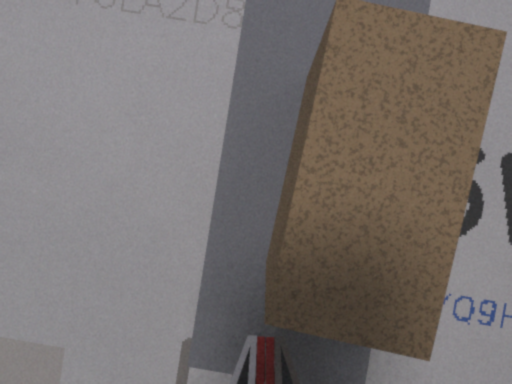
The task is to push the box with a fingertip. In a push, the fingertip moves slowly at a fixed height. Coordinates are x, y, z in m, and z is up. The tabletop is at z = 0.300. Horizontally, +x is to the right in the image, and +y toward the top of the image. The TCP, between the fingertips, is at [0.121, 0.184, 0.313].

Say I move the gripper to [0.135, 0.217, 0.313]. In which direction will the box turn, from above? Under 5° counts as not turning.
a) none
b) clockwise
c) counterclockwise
a
